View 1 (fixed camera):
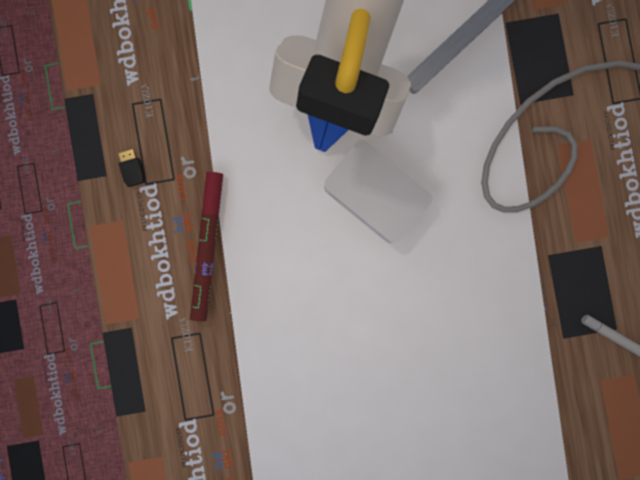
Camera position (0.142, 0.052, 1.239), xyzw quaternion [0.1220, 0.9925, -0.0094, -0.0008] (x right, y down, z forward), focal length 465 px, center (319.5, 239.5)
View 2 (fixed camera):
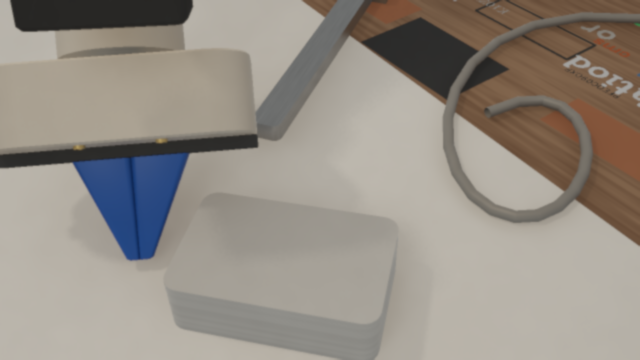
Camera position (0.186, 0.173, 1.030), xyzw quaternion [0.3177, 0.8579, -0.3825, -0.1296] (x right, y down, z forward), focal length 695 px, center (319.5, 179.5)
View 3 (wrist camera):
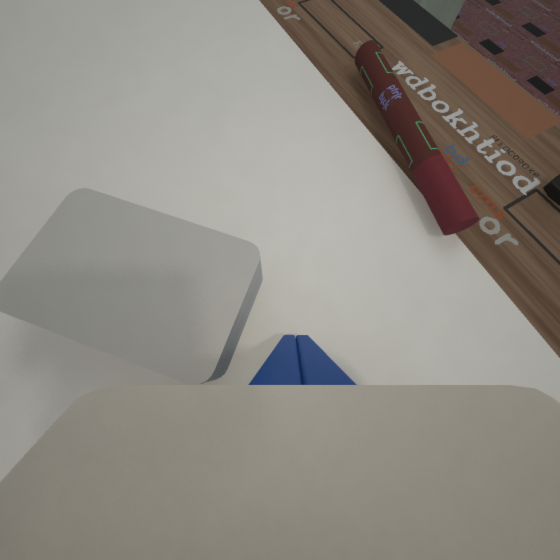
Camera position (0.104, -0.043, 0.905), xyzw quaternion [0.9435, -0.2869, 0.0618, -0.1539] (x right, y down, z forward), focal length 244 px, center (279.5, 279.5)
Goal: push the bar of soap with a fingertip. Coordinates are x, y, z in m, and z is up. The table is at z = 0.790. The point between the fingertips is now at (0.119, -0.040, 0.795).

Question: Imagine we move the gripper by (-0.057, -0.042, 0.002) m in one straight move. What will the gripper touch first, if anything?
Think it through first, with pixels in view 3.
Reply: Path of the gripper's tip: (295, 338) to (231, 535)
Height above the table: 0.005 m to 0.007 m
Nothing is in the way.
Answer: Nothing
